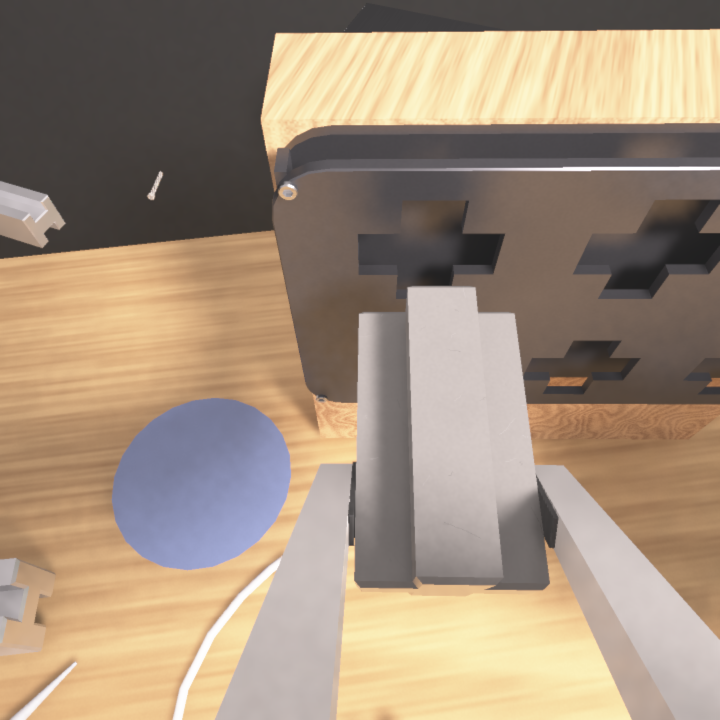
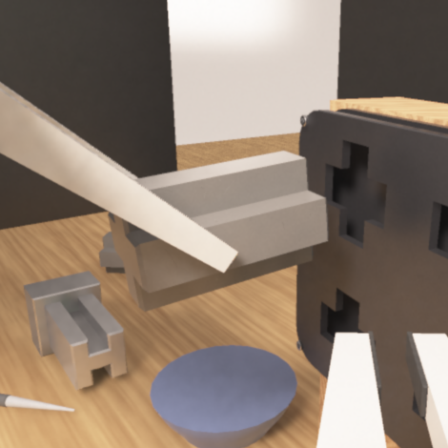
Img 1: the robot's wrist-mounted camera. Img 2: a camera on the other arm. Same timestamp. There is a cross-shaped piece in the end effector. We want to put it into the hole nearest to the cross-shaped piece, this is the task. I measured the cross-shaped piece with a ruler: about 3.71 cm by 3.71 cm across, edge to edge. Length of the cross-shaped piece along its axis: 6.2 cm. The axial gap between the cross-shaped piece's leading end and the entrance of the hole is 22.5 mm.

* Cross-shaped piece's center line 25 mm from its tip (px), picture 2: (236, 221)
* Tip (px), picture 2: (301, 205)
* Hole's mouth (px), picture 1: (428, 255)
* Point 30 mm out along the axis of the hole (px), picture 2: (282, 204)
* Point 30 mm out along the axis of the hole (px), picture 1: (435, 347)
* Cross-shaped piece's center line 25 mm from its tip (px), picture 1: (438, 418)
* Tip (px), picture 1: (433, 325)

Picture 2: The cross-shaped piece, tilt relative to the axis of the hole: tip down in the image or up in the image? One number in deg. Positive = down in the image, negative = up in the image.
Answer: -4.9

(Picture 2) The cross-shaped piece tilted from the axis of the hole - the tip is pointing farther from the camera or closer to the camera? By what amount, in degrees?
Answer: 2.0° closer

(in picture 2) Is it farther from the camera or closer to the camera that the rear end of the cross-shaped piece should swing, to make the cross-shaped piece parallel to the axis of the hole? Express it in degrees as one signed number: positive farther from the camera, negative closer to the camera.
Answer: -2.0
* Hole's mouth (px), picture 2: (352, 194)
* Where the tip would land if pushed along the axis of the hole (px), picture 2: (352, 197)
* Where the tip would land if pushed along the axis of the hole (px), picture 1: (428, 258)

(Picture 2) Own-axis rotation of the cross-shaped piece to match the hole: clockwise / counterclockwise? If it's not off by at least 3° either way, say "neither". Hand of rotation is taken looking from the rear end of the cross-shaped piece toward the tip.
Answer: neither

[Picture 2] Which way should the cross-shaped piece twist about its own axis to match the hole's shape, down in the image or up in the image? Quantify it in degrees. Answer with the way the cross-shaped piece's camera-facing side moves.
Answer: 0.6° down
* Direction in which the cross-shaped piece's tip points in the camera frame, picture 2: [0.86, -0.23, 0.46]

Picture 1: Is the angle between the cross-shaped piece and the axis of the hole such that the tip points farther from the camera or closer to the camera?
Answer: Closer

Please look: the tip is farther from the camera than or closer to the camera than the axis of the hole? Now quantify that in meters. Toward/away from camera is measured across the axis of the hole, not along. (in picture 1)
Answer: 0.0012 m farther

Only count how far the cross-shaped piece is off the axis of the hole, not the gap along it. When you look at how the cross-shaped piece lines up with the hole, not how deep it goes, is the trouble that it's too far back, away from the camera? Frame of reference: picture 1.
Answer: Yes
